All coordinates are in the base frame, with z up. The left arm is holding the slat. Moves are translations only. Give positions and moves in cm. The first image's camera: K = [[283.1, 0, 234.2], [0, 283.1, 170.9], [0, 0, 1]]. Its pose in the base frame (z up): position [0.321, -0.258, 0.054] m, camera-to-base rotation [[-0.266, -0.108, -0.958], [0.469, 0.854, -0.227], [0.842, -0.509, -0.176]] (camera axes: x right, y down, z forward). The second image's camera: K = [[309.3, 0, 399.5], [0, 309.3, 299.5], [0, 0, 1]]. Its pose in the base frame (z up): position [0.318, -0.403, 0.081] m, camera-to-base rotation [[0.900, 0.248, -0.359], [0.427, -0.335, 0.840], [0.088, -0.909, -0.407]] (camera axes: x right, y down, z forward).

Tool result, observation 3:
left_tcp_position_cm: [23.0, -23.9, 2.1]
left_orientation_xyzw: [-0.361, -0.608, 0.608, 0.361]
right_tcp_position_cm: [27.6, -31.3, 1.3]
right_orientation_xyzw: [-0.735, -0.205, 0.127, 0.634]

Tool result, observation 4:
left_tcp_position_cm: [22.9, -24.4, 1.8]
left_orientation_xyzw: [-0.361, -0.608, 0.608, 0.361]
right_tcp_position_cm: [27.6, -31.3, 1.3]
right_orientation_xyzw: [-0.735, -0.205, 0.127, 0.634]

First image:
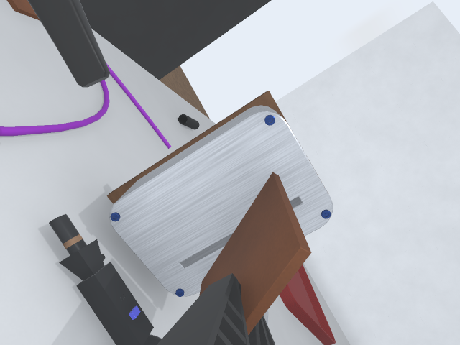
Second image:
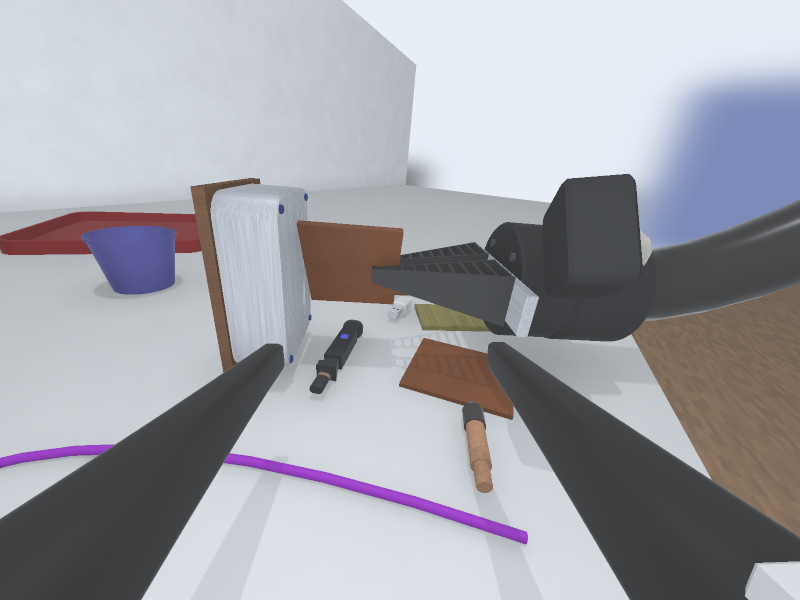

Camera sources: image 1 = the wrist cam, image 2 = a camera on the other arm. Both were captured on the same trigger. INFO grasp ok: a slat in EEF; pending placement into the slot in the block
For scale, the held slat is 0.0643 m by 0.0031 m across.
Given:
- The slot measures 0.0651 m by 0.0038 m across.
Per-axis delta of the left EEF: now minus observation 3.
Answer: [-0.1, -0.5, -0.3]
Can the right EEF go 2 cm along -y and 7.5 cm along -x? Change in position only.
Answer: [-7.5, -2.0, 0.0]
